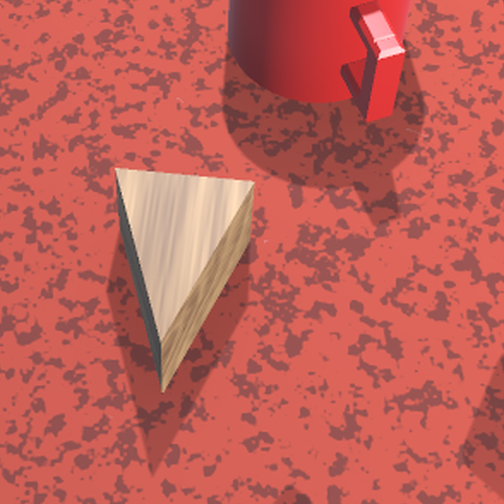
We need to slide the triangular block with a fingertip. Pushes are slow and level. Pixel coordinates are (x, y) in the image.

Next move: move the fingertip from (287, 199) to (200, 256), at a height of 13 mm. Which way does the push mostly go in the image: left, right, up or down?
left

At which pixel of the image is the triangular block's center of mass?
(177, 257)

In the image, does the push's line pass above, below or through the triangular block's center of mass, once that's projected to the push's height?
Through it

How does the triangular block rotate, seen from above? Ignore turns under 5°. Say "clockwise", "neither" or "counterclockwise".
neither
